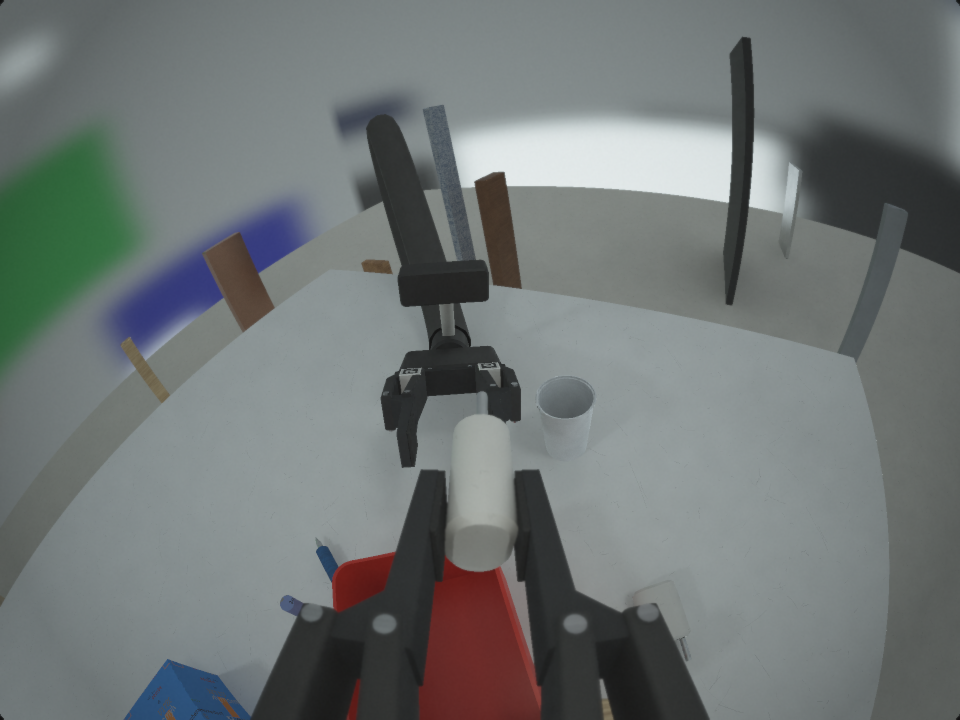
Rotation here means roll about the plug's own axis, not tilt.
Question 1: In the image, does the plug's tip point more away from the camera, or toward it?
away
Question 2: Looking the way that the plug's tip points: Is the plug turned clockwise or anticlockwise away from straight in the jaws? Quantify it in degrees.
clockwise, 4.8 degrees
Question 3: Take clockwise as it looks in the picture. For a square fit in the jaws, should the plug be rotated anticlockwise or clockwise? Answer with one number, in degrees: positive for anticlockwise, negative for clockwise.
4.8
